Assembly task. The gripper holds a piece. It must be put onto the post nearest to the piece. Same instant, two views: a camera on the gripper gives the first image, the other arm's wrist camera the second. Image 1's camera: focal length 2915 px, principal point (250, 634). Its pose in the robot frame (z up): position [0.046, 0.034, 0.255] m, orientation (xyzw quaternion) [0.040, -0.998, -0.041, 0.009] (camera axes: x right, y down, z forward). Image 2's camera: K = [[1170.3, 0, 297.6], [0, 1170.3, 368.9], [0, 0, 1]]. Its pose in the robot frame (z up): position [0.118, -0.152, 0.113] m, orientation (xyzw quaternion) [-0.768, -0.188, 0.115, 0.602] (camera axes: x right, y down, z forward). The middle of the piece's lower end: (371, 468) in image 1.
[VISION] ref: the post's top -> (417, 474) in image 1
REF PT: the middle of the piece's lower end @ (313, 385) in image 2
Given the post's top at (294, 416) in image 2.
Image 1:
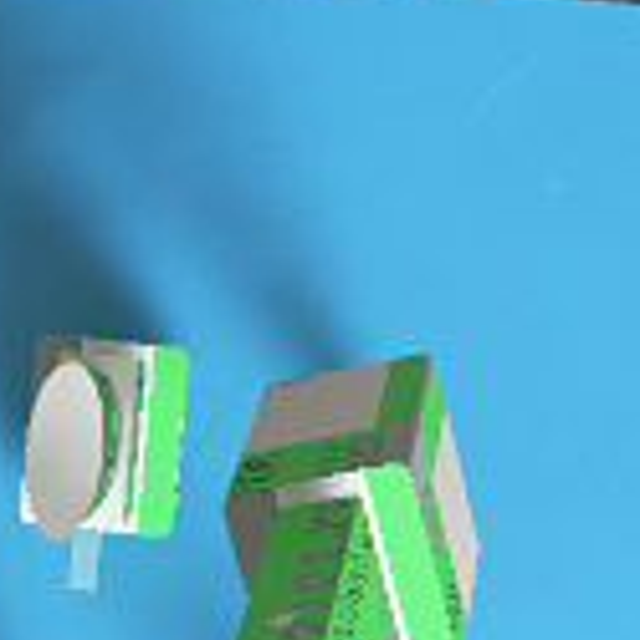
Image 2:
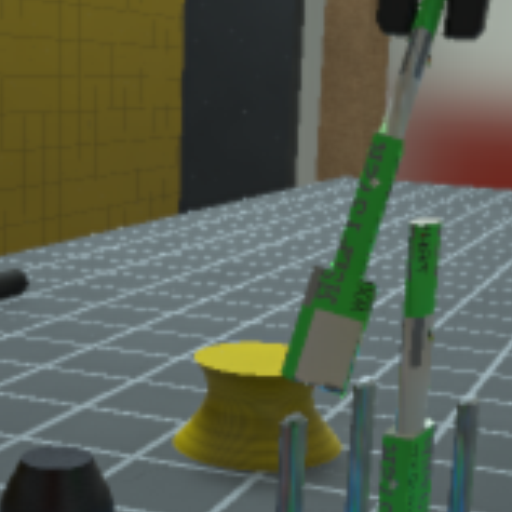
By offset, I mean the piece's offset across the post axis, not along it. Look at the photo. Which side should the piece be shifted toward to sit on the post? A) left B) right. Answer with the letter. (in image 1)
B
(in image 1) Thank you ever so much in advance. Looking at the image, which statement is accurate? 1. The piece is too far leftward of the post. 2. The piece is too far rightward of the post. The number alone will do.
1
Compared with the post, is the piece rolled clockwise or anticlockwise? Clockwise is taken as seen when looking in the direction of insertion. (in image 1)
Anticlockwise
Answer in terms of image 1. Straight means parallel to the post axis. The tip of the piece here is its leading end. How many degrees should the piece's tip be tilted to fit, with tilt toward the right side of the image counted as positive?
-8°
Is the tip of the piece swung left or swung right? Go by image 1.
It's swung right.
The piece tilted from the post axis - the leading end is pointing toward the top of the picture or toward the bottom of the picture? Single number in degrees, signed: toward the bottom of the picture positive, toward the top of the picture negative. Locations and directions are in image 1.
-20
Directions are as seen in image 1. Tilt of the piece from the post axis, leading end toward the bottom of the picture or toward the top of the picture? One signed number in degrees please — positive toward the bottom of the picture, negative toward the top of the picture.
-20
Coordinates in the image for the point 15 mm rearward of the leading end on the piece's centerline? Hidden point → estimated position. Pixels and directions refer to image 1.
(350, 555)
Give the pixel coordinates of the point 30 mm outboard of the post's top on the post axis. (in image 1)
(453, 488)
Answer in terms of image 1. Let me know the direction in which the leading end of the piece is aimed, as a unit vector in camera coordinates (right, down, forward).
[0.13, -0.42, 0.90]
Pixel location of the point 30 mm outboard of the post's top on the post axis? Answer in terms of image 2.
(302, 257)
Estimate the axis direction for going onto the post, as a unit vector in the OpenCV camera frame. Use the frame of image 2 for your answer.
[-0.05, 0.97, 0.25]
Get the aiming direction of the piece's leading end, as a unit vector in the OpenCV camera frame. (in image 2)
[-0.30, 0.95, -0.04]
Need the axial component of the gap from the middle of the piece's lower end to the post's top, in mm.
7
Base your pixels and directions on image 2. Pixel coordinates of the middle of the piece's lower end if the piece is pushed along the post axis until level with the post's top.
(311, 420)
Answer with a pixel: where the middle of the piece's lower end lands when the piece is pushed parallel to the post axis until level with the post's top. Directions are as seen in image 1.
(366, 465)
